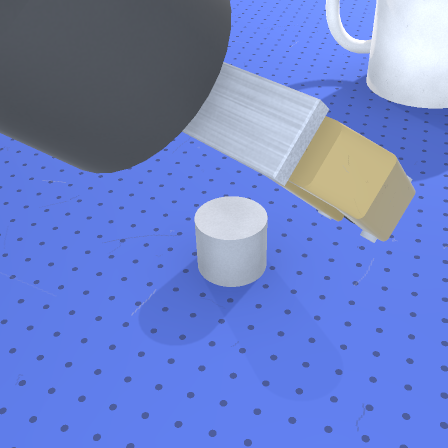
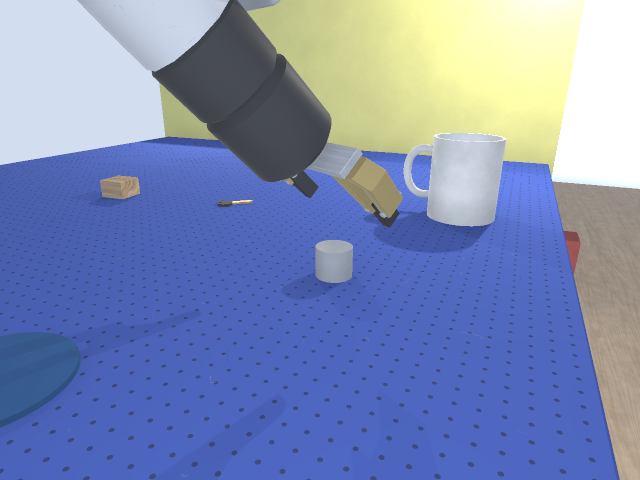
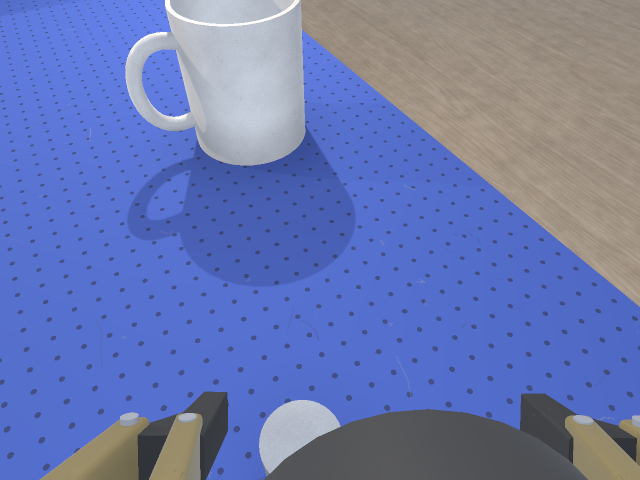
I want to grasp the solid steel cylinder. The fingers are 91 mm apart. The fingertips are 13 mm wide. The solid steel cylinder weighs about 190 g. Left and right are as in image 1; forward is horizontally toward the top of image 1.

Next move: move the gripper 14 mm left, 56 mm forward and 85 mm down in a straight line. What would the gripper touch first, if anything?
The table
